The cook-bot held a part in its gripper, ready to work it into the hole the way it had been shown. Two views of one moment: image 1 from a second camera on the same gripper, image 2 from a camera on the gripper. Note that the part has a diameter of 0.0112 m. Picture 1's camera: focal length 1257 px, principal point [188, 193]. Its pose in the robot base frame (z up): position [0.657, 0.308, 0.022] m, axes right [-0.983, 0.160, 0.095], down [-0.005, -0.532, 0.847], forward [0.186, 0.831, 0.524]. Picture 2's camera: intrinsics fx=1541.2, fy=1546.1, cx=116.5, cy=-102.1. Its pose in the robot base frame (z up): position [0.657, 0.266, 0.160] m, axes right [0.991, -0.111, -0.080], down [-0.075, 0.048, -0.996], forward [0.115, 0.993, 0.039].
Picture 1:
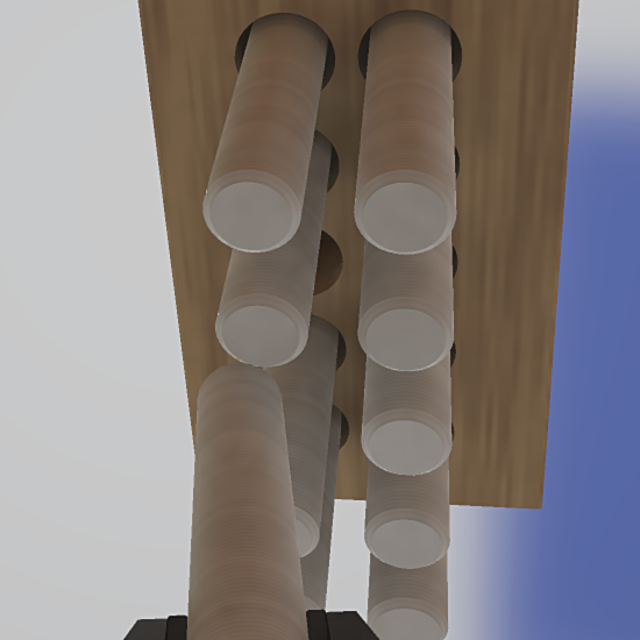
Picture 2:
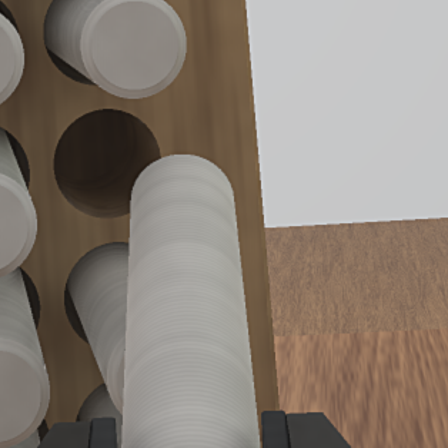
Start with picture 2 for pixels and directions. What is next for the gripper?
Swing the part's rear end 7.6 deg right and 17.6 deg up in the image, pivoting on its tip. Move the part 4.8 mm left. Then slide it straight in.

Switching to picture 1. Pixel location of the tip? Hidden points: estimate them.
[239, 399]

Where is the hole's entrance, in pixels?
[297, 260]

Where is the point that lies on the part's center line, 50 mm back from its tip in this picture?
[246, 619]

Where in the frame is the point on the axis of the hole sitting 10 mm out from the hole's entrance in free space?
[291, 299]

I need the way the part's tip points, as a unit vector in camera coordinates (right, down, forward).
[0.03, -0.26, 0.97]

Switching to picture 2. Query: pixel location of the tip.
[182, 198]

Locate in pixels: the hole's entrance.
[107, 163]

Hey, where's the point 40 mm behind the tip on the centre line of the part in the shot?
[189, 409]

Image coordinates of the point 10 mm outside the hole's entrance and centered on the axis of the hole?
[116, 173]

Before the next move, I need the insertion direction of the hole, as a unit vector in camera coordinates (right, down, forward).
[-0.11, 0.05, 0.99]

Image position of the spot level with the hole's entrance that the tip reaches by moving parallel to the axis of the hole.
[143, 161]

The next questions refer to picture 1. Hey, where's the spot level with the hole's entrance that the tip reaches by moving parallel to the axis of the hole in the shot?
[266, 258]

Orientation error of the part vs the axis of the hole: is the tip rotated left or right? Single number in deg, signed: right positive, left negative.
-5.5

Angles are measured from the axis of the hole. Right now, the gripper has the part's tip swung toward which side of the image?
Left
